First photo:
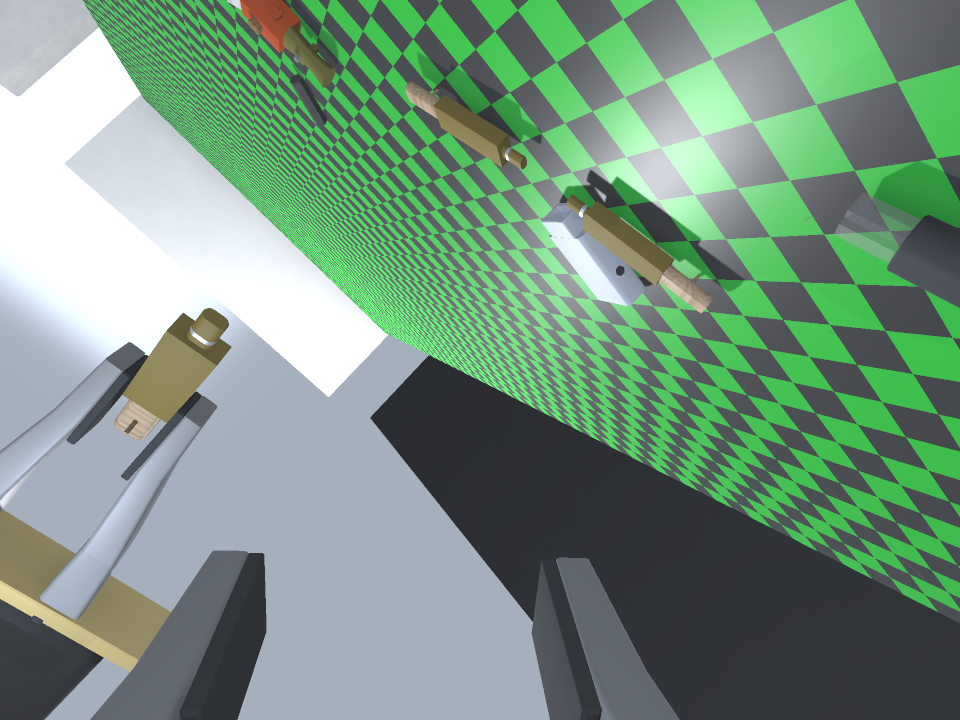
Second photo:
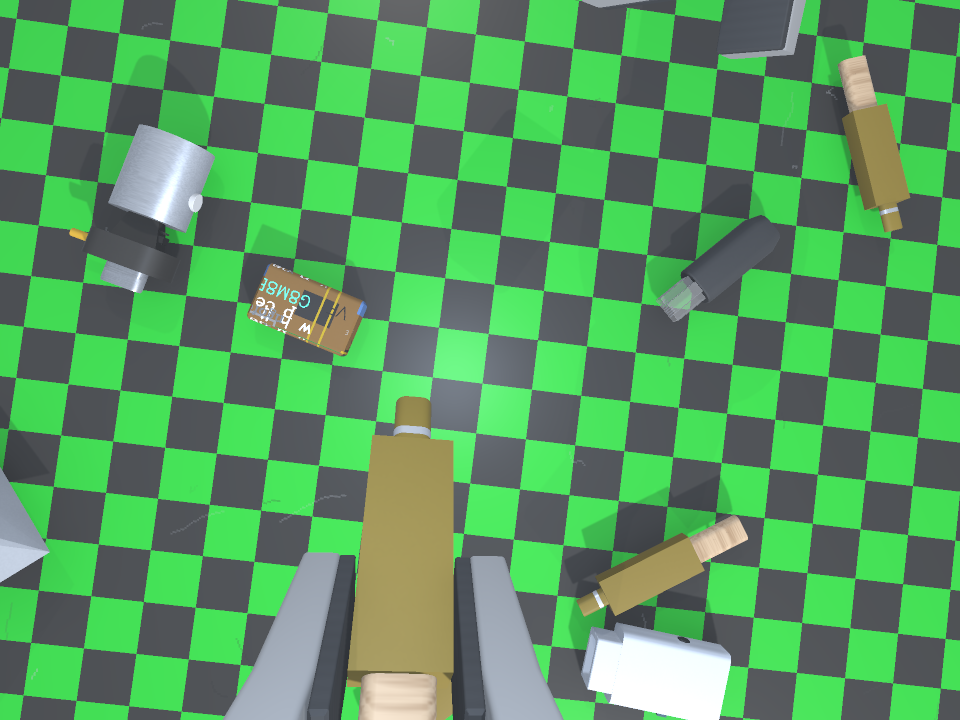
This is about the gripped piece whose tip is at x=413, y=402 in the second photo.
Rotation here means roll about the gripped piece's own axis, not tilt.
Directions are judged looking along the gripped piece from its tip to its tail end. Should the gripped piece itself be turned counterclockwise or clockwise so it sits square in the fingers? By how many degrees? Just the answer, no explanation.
clockwise, 3.1 degrees

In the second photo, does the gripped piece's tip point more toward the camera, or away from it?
away

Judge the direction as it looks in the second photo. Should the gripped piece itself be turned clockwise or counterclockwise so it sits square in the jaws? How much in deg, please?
counterclockwise, 3.1 degrees
